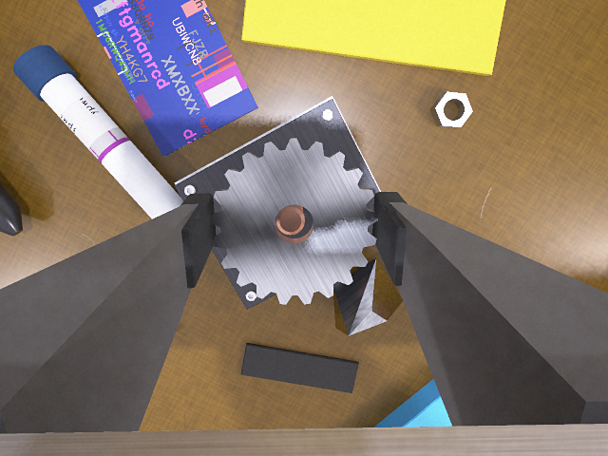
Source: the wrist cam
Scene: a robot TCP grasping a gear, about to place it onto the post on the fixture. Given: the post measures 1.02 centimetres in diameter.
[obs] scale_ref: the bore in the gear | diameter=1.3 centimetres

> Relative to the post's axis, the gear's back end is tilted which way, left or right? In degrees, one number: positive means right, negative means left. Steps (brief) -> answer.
Leading end at (294, 220)
10 mm back along its center line: (294, 224)
If it were straight, that would be at (294, 224)
The difference has a component of 0.0 px right
At about 3.05 px/mm, that's 0.0 / 3.05 = 0.0 mm
Its back end leans asin(0.0 / 10) = 0° that way
Answer: 0
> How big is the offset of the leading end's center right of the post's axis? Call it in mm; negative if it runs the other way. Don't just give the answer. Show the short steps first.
Leading end at (294, 220), post at (290, 221)
Gap along the axis ≈ 0.2 mm
Pushed straight on, it lands at (294, 220)
Its miss has a component of 3.8 px right
Scale that way ≈ 2.85 px/mm
Offset = 3.8 / 2.85 = 1.3 mm
Answer: 1.3
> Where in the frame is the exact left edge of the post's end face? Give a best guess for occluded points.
(279, 221)
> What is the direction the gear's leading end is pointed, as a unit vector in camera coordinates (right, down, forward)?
[-0.02, -0.16, 0.99]
